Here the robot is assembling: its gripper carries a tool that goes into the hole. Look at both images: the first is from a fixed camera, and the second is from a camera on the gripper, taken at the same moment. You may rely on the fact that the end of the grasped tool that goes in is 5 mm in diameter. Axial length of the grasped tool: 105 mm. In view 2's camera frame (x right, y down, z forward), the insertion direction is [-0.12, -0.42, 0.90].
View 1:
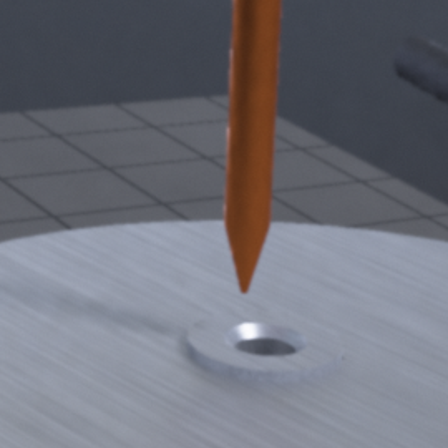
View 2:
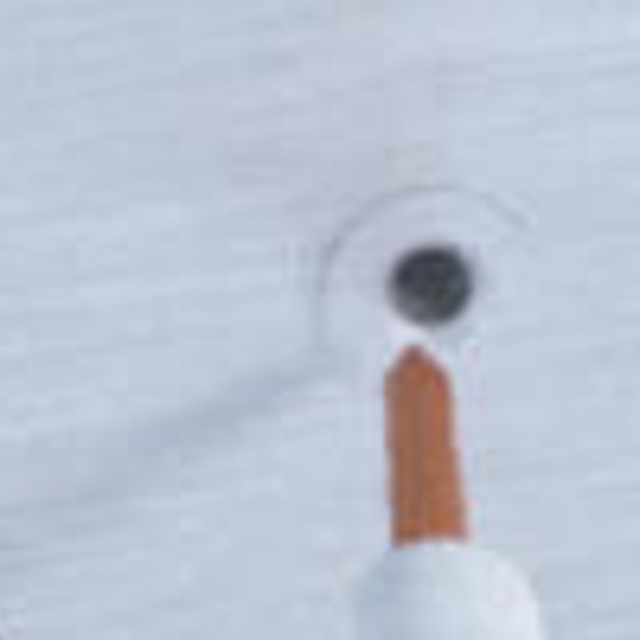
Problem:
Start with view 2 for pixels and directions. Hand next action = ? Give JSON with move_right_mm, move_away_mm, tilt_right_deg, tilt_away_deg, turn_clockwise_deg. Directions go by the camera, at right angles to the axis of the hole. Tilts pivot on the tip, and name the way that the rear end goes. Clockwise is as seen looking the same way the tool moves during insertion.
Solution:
{"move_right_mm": 2.7, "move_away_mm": -0.9, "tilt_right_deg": 5, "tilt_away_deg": 5, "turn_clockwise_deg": 0}
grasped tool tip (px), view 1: (244, 292)
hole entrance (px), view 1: (265, 339)
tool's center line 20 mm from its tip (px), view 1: (252, 107)
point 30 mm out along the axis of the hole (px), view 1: (288, 69)
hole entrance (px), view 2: (432, 294)
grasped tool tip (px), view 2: (412, 345)
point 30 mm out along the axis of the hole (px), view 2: (505, 488)
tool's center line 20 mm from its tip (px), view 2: (423, 465)
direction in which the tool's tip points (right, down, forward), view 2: [0.00, -0.38, 0.93]
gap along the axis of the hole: 4.9 mm
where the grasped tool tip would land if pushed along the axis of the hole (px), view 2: (403, 317)
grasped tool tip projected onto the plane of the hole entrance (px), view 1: (240, 335)

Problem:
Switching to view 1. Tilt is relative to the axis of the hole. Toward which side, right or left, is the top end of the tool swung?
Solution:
left

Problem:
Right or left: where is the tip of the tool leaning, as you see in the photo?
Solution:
right
